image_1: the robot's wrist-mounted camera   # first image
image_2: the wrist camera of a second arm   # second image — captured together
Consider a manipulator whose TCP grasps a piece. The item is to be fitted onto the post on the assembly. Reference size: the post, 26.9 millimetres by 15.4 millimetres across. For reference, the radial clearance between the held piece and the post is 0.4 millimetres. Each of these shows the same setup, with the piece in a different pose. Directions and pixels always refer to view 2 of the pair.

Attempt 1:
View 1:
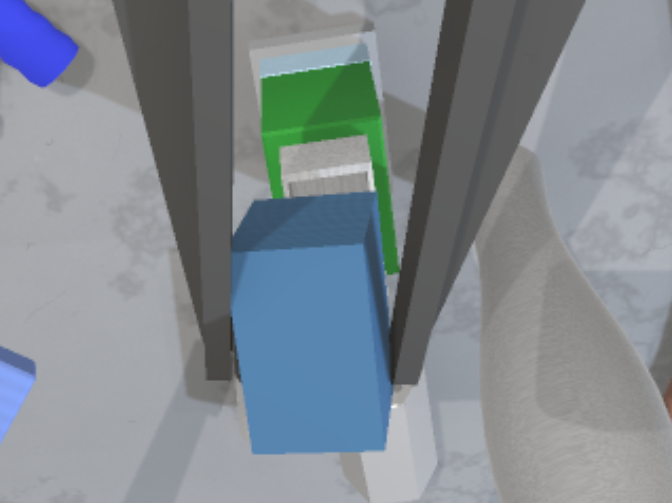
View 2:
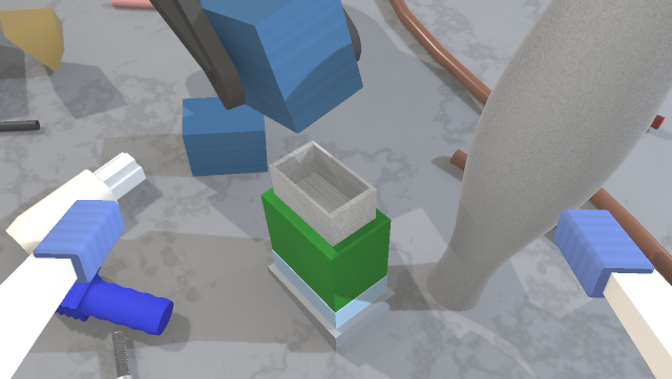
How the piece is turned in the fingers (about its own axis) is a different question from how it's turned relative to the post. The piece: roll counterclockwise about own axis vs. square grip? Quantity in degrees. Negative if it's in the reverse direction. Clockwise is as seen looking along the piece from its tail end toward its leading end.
9
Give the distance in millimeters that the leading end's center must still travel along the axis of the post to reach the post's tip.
24.7 mm

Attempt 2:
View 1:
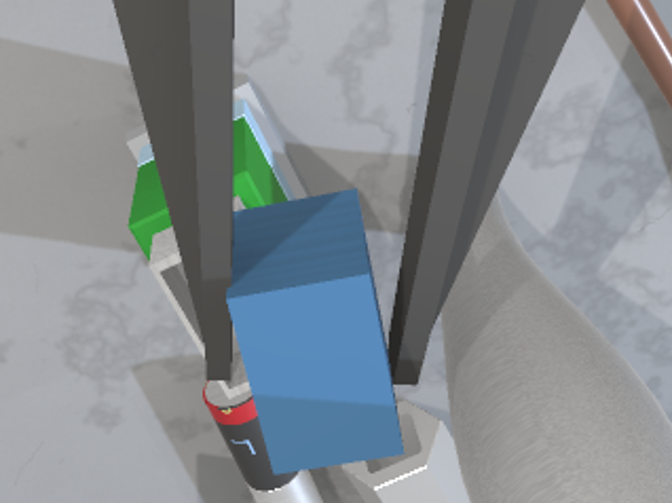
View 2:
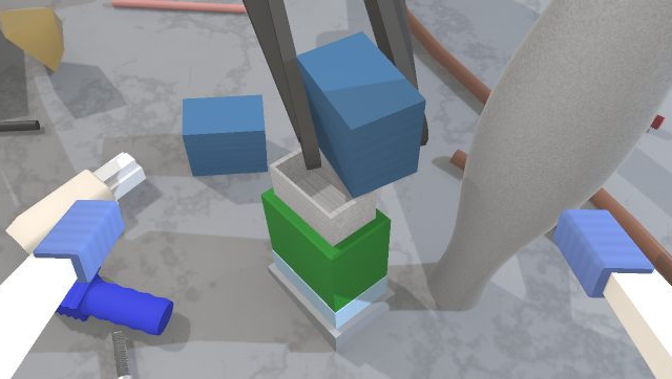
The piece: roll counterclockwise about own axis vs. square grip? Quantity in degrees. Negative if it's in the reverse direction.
13
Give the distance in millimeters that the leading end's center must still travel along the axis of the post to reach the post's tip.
1.7 mm

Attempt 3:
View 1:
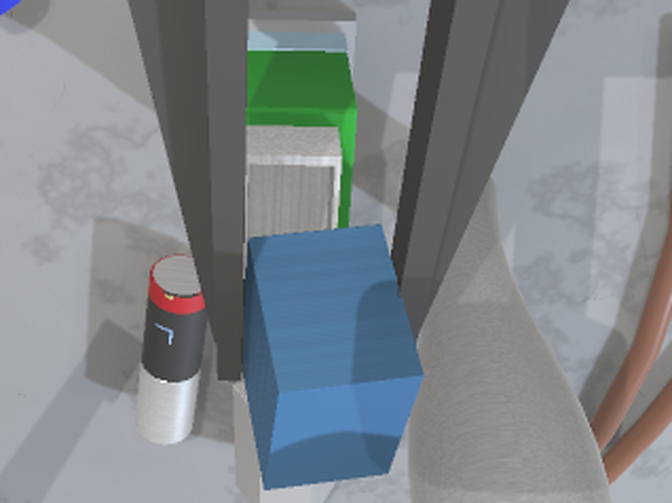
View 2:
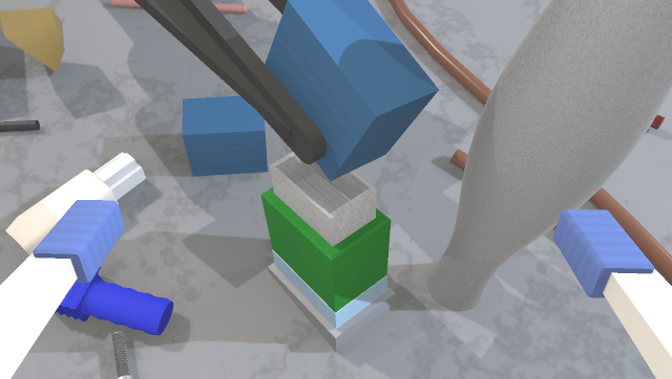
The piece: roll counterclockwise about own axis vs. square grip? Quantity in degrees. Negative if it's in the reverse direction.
-2
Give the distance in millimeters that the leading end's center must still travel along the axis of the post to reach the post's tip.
17.7 mm

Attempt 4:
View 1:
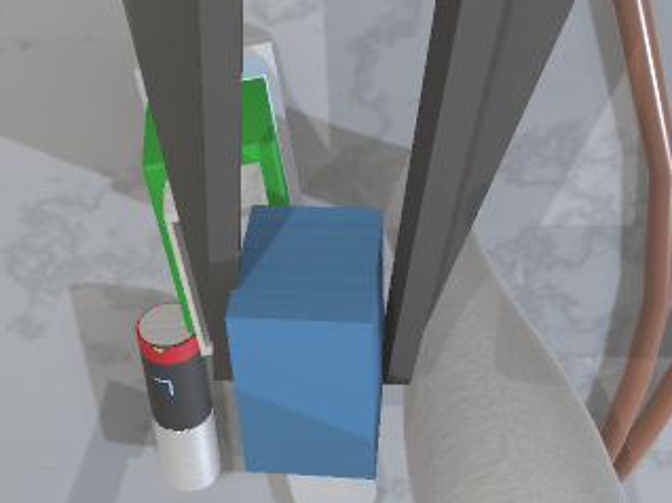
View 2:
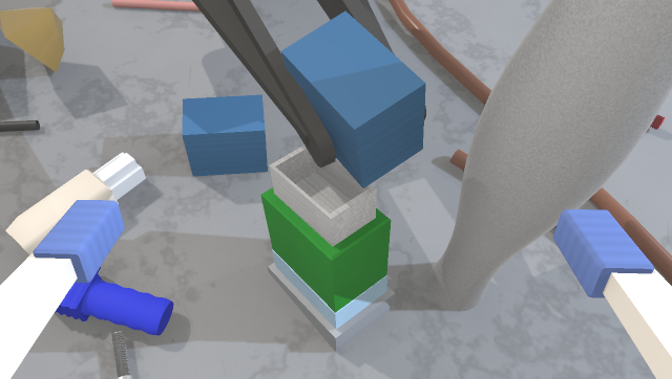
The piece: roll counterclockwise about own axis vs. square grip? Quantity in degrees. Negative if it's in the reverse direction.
6
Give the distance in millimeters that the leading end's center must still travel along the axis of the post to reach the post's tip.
7.1 mm
